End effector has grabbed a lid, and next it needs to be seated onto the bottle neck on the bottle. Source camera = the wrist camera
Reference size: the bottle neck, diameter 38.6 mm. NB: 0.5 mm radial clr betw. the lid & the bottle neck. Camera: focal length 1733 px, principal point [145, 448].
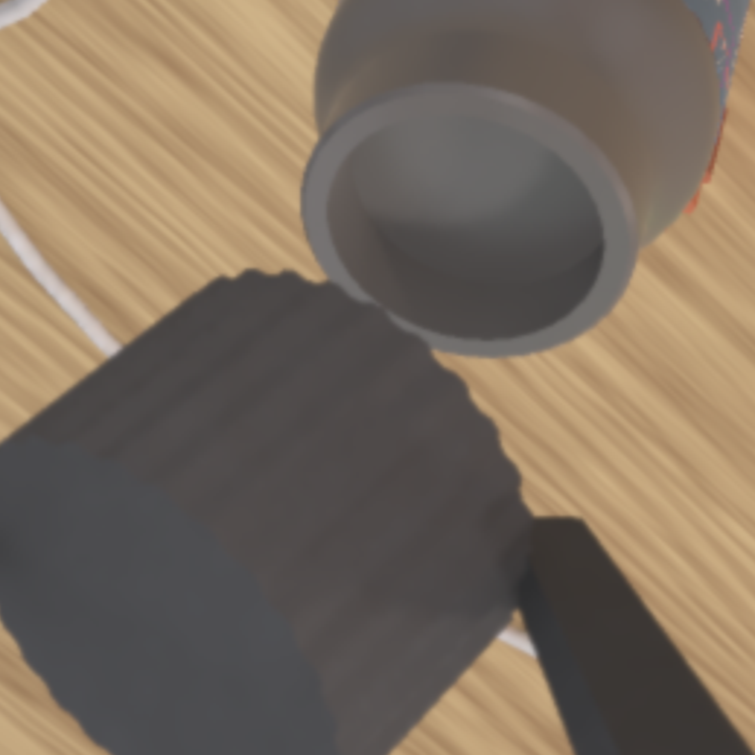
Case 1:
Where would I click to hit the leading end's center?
[339, 466]

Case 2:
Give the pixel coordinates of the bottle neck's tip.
[461, 233]

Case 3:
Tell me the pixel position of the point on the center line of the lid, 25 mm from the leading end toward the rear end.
[174, 617]

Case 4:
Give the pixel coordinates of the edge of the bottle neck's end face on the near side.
[513, 105]

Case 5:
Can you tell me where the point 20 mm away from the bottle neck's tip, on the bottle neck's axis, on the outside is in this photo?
[417, 348]

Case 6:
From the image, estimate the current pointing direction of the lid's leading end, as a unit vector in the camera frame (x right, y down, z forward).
[0.66, -0.54, 0.52]

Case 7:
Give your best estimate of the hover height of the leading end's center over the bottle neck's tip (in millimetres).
40 mm

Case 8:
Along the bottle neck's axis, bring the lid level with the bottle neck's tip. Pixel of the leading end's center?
[437, 221]

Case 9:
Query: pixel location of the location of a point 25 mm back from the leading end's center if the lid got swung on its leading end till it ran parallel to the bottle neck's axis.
[260, 661]

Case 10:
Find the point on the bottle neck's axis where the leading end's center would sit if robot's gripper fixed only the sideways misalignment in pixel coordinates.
[367, 479]

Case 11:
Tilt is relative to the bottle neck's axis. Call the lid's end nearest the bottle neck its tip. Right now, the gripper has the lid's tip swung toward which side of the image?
Right

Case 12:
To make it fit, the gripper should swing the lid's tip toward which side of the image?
Left

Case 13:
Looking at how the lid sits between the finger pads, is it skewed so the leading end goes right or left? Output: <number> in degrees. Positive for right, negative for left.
41
